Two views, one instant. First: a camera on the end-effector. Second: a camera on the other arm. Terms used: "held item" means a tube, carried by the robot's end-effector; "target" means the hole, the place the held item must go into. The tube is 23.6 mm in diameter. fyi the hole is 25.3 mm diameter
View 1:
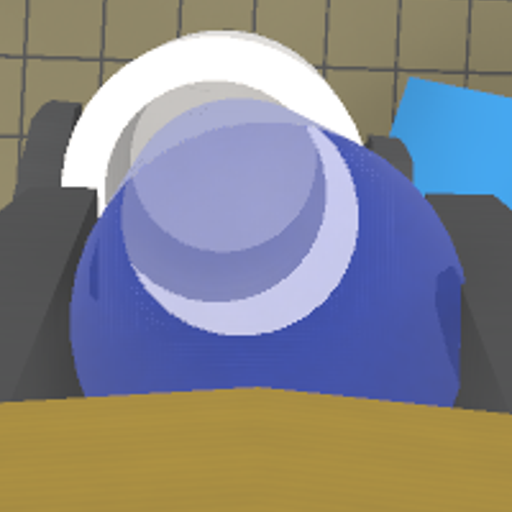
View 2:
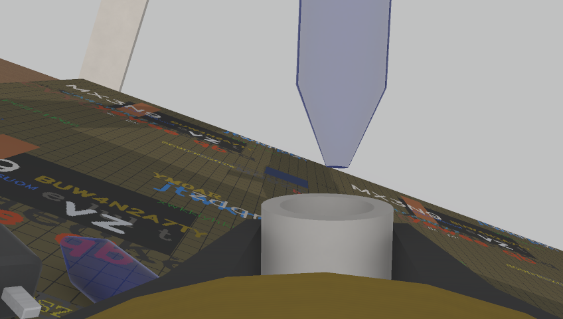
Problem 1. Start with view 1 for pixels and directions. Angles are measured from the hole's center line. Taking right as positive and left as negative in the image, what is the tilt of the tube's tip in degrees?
-1.7°
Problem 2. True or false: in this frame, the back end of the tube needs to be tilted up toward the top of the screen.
False
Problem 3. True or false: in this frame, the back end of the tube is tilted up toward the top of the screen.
True
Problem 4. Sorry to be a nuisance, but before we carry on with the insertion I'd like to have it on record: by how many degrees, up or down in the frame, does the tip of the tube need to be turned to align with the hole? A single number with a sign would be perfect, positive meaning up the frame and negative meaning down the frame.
+1.7°
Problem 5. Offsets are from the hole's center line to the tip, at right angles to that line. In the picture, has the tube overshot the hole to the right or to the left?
It has overshot to the right.
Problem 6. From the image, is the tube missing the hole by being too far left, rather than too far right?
No
